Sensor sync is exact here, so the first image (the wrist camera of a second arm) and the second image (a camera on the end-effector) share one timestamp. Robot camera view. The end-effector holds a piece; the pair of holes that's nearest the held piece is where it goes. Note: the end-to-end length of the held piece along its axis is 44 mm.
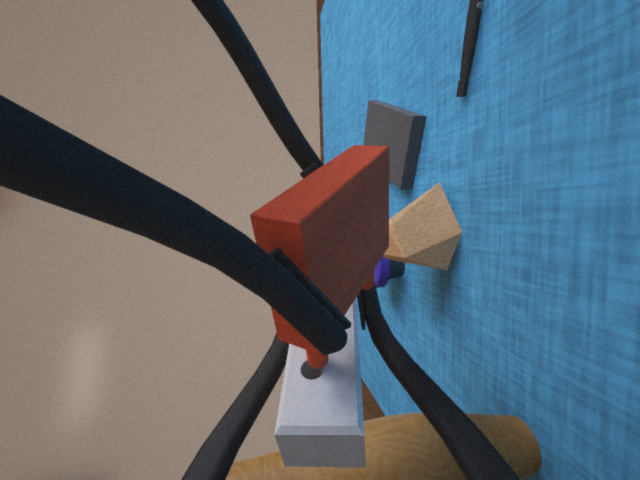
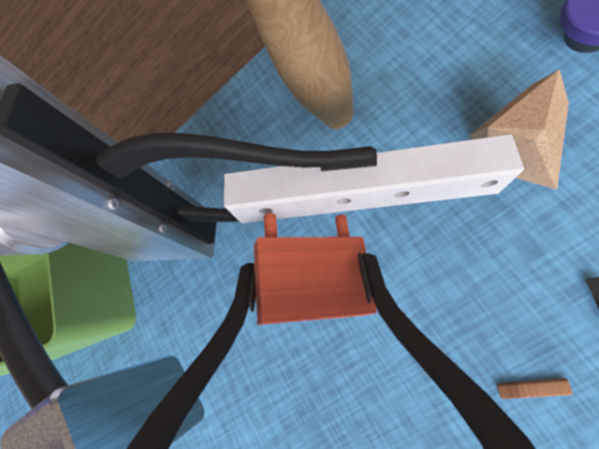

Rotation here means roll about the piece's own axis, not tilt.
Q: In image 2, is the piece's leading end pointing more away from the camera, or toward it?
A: away
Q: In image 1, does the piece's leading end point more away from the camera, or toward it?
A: away
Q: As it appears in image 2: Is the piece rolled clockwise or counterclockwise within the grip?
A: clockwise
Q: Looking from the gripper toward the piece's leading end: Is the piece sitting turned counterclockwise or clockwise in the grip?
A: clockwise
